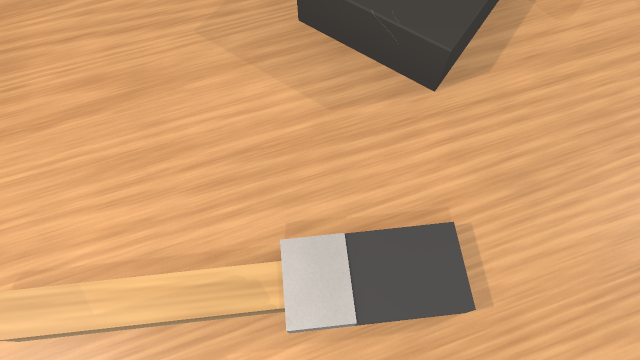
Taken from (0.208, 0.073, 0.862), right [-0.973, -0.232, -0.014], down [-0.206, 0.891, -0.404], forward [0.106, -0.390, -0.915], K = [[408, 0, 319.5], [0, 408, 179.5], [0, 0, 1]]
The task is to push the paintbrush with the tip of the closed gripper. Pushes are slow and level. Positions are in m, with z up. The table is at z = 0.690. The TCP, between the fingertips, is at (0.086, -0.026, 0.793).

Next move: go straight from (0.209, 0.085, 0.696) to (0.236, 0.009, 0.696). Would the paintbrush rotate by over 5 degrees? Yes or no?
Yes
